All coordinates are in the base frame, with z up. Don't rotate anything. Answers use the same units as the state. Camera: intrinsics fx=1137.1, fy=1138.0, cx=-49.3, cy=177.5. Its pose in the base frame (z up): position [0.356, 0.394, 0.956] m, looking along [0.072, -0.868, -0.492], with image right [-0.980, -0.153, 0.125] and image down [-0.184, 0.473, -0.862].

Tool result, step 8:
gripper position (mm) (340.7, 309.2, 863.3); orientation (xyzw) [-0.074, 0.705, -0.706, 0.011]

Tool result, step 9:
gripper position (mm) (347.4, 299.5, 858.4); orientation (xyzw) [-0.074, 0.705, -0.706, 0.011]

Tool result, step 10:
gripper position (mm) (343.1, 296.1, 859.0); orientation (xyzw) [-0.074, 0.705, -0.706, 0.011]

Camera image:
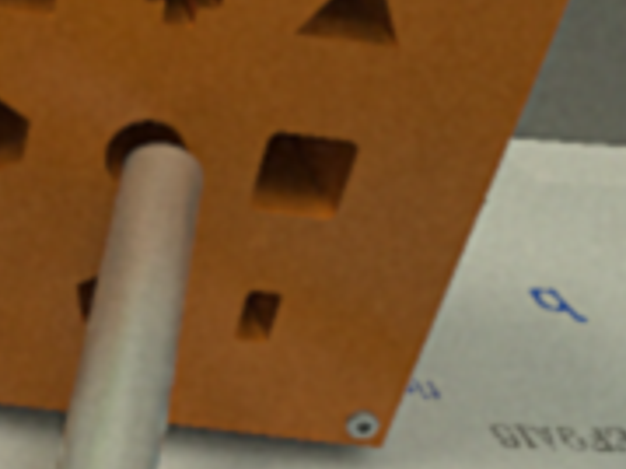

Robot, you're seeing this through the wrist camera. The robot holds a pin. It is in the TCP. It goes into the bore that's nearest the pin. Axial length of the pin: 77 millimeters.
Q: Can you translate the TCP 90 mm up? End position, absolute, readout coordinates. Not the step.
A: (343.1, 296.1, 949.0)
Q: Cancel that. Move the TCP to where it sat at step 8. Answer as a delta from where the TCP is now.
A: (-2.4, 13.1, 4.3)
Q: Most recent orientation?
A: [-0.074, 0.705, -0.706, 0.011]
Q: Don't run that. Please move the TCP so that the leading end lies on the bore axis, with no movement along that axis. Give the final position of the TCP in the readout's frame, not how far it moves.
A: (345.7, 296.4, 860.1)
